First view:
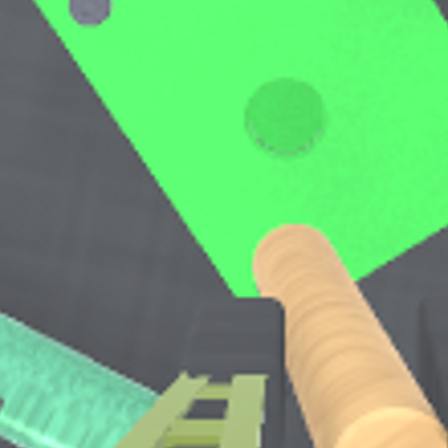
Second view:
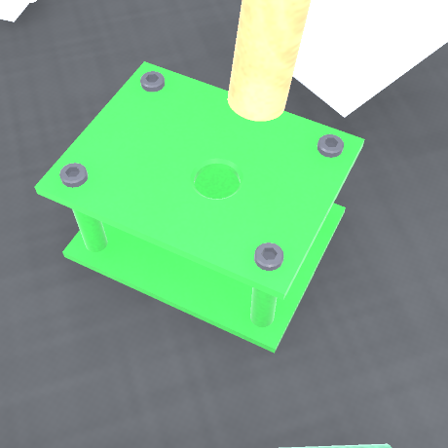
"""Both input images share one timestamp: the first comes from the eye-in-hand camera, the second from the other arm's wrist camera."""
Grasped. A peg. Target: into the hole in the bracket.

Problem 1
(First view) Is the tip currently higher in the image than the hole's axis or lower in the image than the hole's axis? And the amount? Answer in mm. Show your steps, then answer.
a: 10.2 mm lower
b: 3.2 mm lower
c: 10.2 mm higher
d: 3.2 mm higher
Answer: Tip at (293, 263), hole at (285, 119)
Gap along the axis ≈ 26.6 mm
Pushed straight in, it lands at (296, 199)
Its miss has a component of 80.2 px toward the bottom of the picture
Scale that way ≈ 7.84 px/mm
Offset = 80.2 / 7.84 = 10.2 mm
Answer: a

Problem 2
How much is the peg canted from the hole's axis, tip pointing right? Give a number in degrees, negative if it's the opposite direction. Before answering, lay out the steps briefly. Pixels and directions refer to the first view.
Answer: Tip at (293, 263)
30 mm back along its center line: (344, 368)
If it were straight, that would be at (288, 375)
The difference has a component of 55.3 px right
At about 12.4 px/mm, that's 55.3 / 12.4 = 4.5 mm
Its rear end leans asin(4.5 / 30) = 9° that way, so its tip points left
Answer: -9
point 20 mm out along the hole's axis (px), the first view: (282, 153)
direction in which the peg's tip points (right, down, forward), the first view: [-0.13, -0.14, 0.98]
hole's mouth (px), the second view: (216, 178)
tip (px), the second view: (255, 104)
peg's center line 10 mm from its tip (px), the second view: (267, 44)
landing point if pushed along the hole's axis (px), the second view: (249, 212)

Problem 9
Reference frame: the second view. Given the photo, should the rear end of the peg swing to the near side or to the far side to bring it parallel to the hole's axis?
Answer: near side

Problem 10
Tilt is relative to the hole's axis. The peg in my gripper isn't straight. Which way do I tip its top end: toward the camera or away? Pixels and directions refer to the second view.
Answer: Toward the camera.
